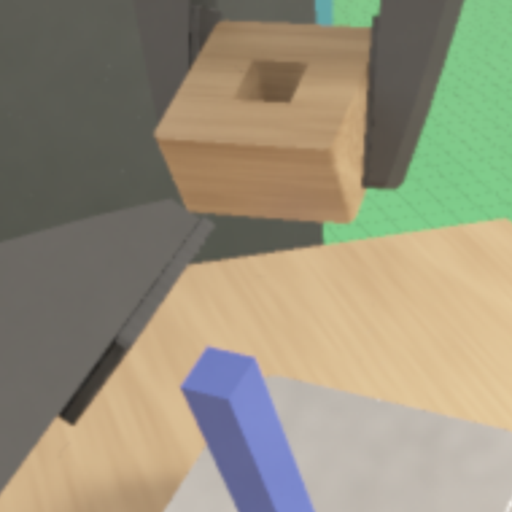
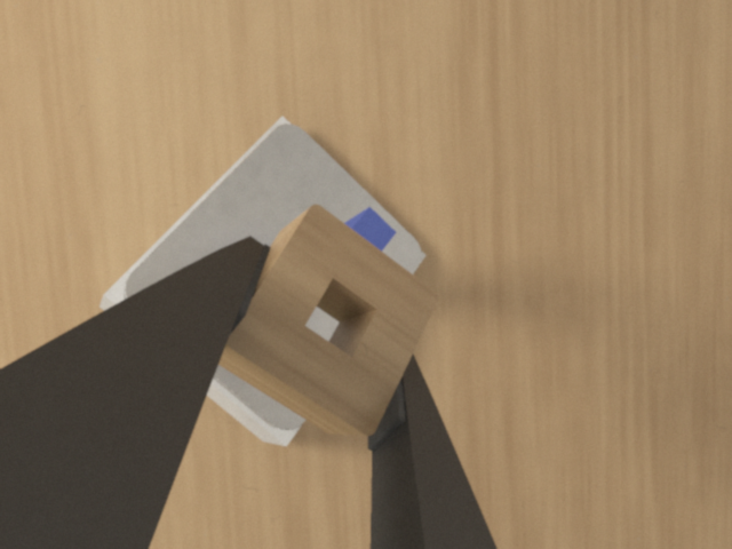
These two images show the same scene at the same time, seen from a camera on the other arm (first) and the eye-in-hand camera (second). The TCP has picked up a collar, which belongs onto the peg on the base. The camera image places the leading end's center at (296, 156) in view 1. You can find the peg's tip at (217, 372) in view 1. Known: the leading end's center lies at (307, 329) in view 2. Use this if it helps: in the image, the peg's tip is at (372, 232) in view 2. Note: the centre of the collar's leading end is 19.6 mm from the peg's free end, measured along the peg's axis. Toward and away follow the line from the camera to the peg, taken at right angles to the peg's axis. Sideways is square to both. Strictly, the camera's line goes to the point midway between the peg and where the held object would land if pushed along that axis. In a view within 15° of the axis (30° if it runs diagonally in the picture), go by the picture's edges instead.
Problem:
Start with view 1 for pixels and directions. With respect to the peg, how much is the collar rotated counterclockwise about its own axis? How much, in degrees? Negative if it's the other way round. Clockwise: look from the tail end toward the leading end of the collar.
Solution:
8
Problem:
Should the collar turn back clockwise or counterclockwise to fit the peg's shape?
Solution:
clockwise
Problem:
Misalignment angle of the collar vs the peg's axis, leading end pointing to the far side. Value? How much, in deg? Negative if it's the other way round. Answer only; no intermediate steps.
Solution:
2
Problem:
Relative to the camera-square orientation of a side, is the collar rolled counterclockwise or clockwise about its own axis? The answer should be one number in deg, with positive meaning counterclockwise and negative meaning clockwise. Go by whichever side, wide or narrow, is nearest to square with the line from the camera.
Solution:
-31
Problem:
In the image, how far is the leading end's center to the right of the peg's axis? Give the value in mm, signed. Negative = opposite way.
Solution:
27
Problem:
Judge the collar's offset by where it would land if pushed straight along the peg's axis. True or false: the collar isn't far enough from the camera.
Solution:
False
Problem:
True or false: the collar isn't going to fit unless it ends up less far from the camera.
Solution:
True
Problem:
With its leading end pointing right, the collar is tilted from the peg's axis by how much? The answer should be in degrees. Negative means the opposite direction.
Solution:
2
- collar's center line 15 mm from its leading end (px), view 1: (275, 95)
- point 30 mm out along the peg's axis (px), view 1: (168, 255)
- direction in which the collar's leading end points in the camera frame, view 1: [0.11, 0.63, 0.77]
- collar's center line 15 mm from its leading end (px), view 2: (335, 319)
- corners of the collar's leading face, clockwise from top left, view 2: (283, 226), (398, 308), (332, 436), (200, 353)
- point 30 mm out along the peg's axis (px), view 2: (430, 201)
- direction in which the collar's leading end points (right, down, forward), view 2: [-0.45, 0.21, 0.87]
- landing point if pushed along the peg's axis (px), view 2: (279, 337)
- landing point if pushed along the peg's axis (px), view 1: (318, 231)
